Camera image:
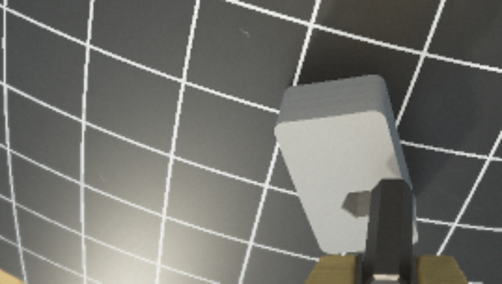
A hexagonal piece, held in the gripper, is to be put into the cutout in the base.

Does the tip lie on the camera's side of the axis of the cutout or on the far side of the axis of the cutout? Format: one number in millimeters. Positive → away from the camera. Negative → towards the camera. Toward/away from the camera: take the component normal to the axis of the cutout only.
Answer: -8.5
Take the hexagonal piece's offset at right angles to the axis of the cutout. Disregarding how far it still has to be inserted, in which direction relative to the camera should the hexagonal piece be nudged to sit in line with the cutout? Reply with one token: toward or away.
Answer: away
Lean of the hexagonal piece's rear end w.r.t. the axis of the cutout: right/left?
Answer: Left
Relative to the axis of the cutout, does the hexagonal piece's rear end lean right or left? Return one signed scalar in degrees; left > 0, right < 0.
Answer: +4
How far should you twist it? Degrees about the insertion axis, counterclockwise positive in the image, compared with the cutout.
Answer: +12
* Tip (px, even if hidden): (392, 189)
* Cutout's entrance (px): (363, 205)
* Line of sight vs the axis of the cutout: 45°
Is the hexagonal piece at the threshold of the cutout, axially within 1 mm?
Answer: No
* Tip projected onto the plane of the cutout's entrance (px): (392, 181)
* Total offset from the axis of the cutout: 11.1 mm
